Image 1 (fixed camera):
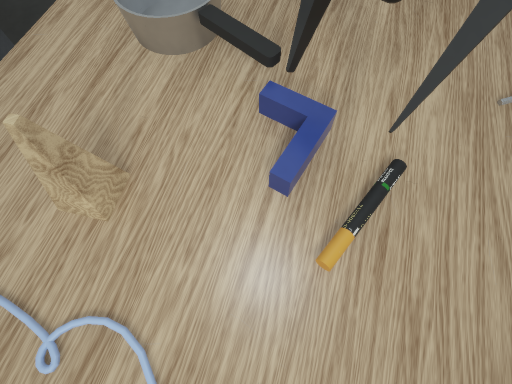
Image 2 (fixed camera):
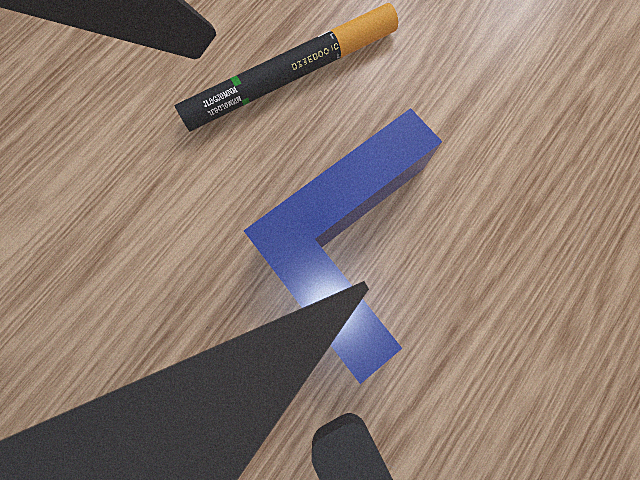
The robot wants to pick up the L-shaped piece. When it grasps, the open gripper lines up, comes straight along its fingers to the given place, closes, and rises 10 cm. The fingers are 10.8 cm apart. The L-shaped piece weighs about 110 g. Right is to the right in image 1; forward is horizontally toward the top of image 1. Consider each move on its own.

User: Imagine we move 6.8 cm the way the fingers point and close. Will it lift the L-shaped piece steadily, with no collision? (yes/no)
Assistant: yes

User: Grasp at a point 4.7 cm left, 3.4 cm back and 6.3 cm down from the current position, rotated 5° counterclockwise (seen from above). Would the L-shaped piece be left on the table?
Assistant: No.

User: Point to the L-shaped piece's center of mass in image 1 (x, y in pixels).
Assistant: (296, 132)

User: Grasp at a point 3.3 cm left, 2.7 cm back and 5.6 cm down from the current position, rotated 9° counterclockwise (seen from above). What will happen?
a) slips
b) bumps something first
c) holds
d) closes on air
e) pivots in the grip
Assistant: c

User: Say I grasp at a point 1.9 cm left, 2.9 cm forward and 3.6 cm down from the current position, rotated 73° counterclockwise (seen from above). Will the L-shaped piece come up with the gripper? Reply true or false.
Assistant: false

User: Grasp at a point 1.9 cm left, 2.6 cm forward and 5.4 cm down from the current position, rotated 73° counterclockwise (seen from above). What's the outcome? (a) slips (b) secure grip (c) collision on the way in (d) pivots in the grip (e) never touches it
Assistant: b

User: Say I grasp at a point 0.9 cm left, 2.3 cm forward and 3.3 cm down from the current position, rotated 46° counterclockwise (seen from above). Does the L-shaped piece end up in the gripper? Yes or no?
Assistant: No

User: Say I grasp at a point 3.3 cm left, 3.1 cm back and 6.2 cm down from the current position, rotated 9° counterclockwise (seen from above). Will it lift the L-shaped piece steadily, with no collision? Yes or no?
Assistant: Yes

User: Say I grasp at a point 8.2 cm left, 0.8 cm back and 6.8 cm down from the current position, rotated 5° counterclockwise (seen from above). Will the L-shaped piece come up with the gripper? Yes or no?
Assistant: No

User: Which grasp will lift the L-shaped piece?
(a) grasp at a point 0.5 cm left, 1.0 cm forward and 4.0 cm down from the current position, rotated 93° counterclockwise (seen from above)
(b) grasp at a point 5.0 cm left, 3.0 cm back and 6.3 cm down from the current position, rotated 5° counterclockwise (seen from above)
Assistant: (b)
